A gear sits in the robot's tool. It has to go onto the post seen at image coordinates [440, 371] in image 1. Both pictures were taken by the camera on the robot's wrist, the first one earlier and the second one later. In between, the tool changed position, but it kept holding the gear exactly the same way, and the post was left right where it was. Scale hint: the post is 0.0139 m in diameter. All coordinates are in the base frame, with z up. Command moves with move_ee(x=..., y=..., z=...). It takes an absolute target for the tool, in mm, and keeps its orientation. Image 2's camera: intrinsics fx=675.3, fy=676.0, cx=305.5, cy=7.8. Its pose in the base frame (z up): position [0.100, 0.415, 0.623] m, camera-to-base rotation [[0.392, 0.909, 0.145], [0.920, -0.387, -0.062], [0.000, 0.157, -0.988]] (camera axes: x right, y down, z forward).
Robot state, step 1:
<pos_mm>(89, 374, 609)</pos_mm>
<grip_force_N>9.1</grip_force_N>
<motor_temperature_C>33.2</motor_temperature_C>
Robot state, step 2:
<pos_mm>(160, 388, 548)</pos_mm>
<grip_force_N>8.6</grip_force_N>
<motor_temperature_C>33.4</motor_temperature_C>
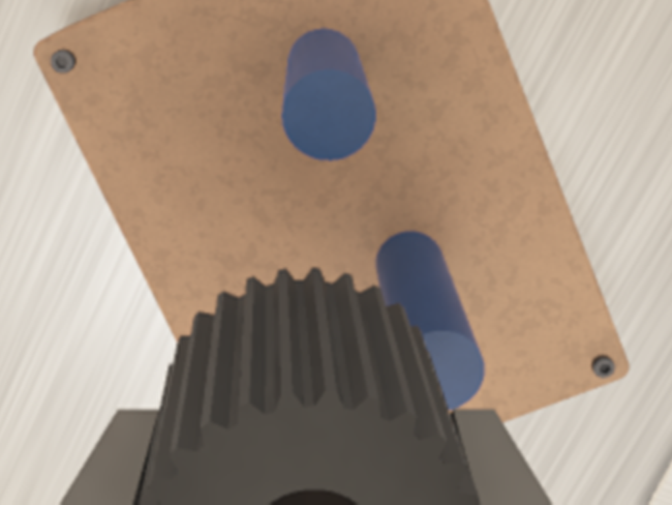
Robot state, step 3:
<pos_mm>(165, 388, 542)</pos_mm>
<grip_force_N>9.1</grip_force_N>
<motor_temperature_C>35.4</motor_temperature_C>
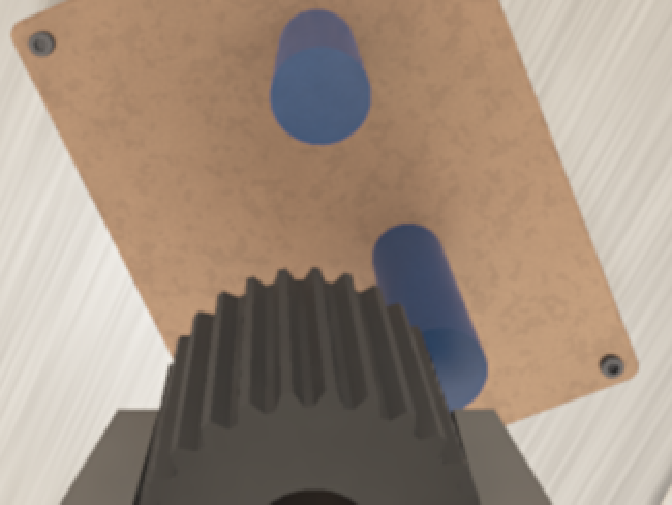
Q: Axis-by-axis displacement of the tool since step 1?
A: (76, 14, -67)

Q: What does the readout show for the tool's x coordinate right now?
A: 165
